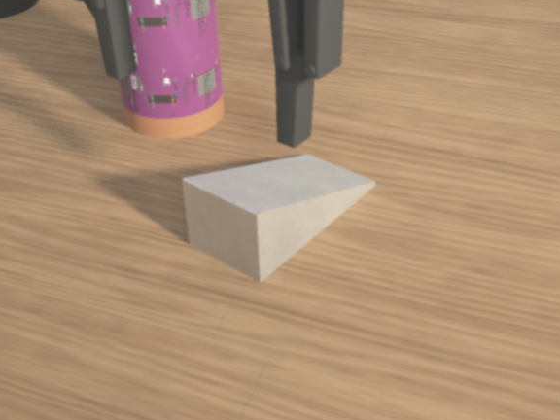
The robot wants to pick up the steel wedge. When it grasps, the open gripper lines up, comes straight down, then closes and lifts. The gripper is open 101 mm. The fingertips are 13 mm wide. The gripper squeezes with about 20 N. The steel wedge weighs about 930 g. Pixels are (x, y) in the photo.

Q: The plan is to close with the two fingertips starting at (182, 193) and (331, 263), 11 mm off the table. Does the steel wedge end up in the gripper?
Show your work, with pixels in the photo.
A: Way in: clear.
The fingers overlap it by 26 mm from their tips.
Width at the pads: 48 mm
Once gripped, the pads press on it head-on.
Weight: about 930 g
Center of mass: (268, 206), 16 mm horizontally from the middle of where it's gripped
The pads can hold that.
Answer: Yes
